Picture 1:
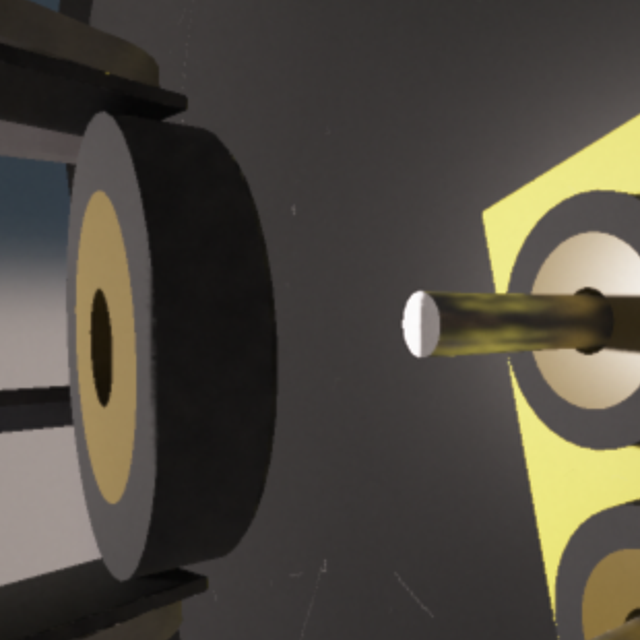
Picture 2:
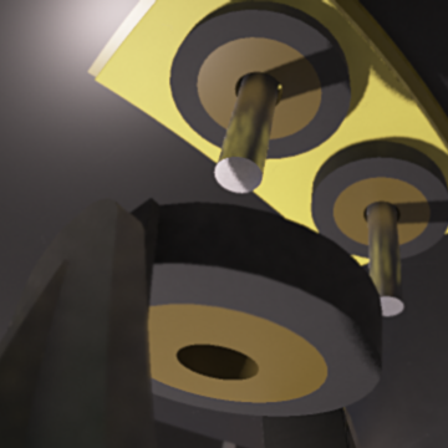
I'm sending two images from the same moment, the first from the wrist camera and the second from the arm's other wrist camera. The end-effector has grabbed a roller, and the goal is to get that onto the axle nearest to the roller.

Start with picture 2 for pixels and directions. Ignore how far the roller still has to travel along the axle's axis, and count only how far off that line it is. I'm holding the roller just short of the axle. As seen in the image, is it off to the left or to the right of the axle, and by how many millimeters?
To the right, 2.9 mm
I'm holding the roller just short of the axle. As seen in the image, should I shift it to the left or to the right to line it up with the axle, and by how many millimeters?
To the left, 2.9 mm
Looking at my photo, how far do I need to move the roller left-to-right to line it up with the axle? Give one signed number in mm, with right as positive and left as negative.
-2.9 mm
